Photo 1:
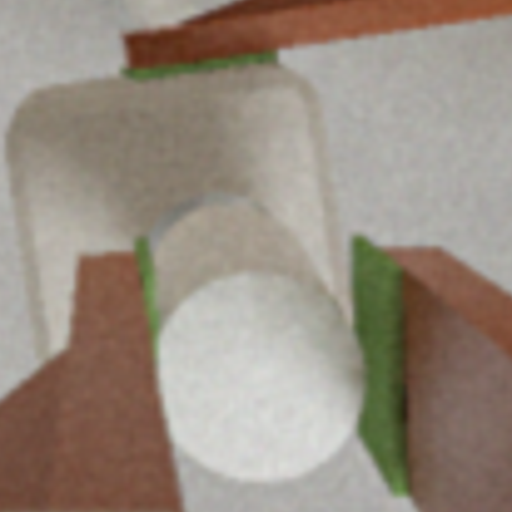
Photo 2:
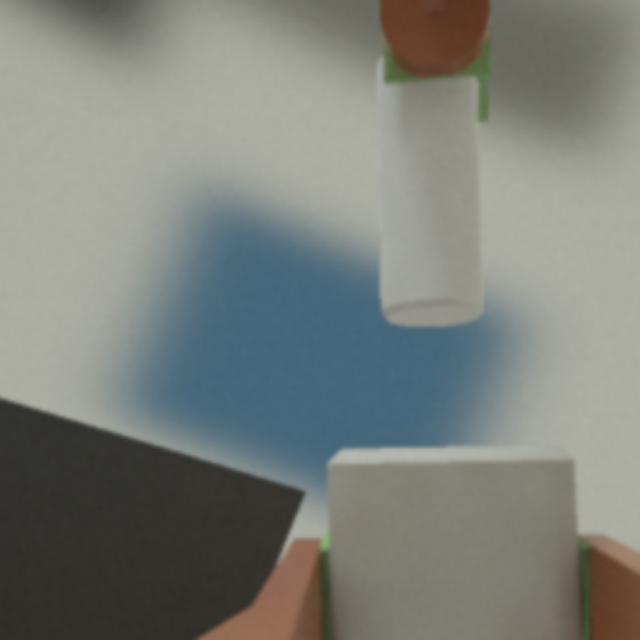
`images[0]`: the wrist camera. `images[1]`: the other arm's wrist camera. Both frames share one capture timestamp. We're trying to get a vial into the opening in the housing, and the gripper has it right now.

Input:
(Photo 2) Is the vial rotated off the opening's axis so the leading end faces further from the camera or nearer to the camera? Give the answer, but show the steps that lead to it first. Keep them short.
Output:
Leading end at (432, 317)
30 mm back along its center line: (428, 142)
If it were straight, that would be at (427, 140)
The difference has a component of 2.1 px further from the camera
At about 2.27 px/mm, that's 2.1 / 2.27 = 0.9 mm
Its back end leans asin(0.9 / 30) = 2° that way, so its leading end points nearer to the camera
Final answer: nearer

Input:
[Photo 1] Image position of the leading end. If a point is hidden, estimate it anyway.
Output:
(230, 281)

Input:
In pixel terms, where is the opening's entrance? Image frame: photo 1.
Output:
(217, 270)

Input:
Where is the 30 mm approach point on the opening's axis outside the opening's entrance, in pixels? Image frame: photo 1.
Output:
(240, 320)

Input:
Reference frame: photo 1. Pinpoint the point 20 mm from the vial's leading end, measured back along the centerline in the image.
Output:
(241, 318)

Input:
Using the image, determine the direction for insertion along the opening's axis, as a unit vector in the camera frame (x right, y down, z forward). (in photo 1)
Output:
[0.06, 0.00, 1.00]

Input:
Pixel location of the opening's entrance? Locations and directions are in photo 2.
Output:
(420, 451)

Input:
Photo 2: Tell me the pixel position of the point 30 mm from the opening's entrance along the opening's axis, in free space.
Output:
(415, 269)

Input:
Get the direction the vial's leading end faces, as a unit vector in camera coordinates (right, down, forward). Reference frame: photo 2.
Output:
[0.01, 0.99, -0.11]

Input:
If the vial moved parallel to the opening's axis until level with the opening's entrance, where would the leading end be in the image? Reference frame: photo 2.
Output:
(436, 450)

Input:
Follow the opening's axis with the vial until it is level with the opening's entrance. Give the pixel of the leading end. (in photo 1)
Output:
(215, 248)
